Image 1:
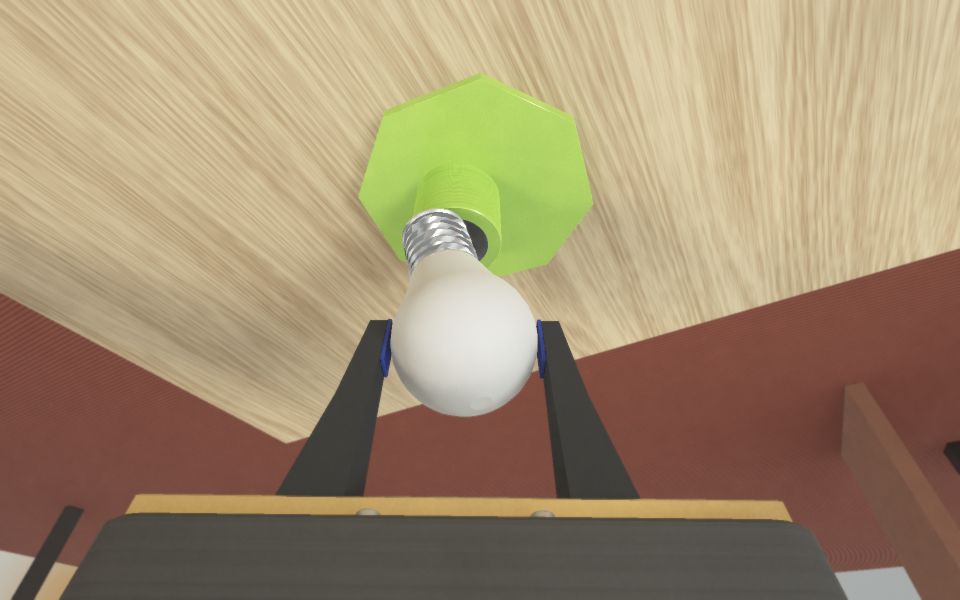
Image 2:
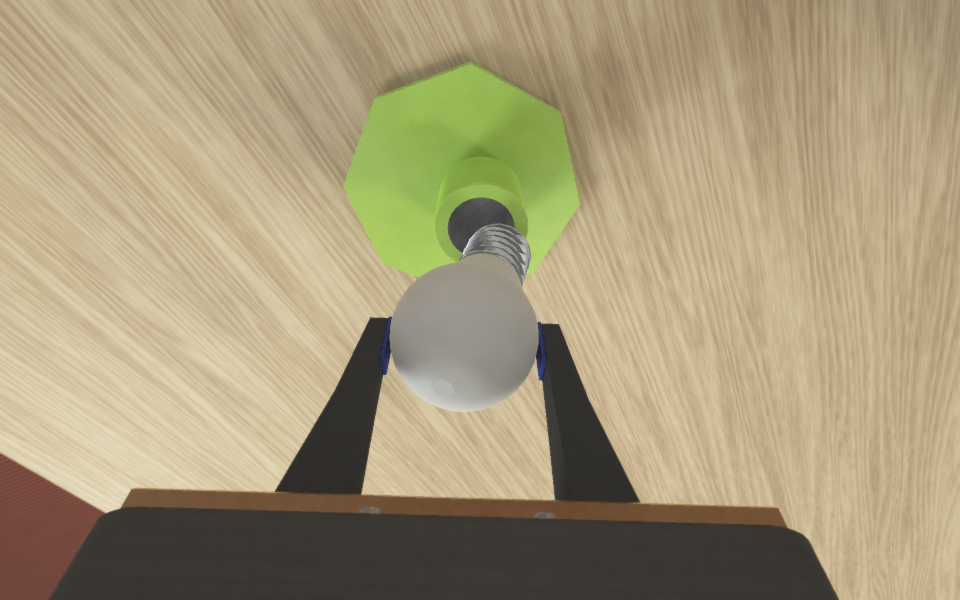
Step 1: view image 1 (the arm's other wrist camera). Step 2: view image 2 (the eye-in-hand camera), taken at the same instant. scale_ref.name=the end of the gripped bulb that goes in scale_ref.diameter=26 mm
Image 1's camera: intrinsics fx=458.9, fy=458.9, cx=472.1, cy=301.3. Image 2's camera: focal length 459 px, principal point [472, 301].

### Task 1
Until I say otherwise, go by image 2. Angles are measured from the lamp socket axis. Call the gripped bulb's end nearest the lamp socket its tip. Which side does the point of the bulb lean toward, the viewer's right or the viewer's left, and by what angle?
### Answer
The viewer's right, 13.8°
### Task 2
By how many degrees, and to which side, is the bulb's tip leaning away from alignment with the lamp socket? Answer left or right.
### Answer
13.8 degrees, right
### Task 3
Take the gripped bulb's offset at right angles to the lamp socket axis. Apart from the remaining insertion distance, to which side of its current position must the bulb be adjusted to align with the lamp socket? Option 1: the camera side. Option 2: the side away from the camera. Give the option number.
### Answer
1
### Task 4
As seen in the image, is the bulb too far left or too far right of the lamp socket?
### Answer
Too far right
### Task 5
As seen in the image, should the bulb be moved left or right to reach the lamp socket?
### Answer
Left
